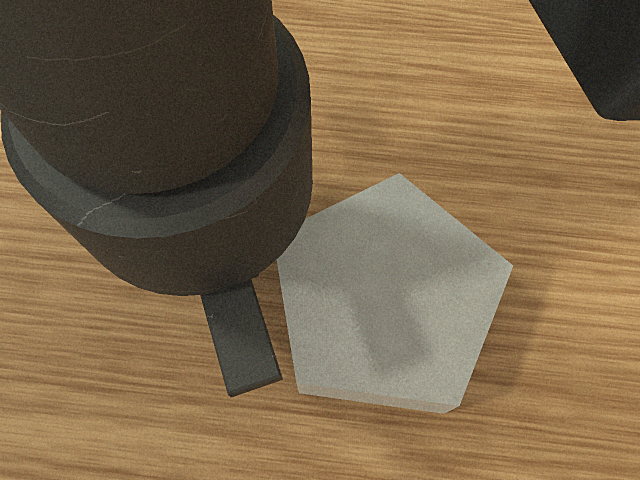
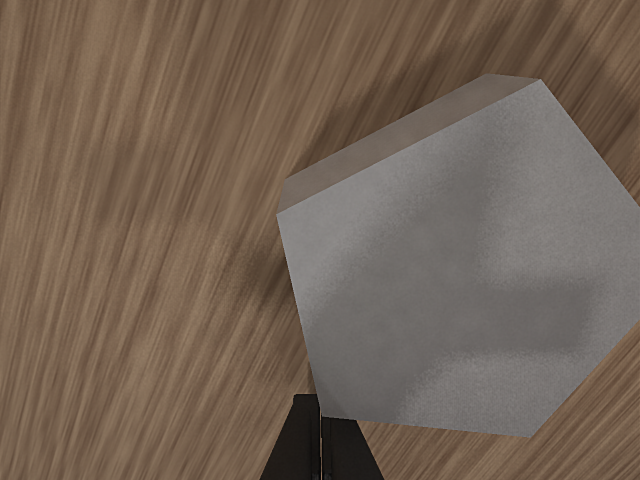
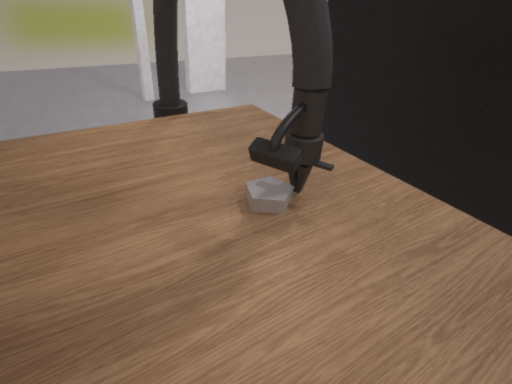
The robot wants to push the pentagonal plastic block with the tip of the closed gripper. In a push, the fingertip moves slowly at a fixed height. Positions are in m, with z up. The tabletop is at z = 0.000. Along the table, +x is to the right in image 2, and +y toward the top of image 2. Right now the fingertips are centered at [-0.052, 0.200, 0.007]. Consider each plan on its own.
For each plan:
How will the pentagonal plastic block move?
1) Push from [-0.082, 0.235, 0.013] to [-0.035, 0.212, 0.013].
It slides, and turns counterclockwise by about 30° (seen from above).
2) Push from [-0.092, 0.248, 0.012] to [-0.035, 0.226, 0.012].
It slides, and turns counterclockwise by about 20° (seen from above).
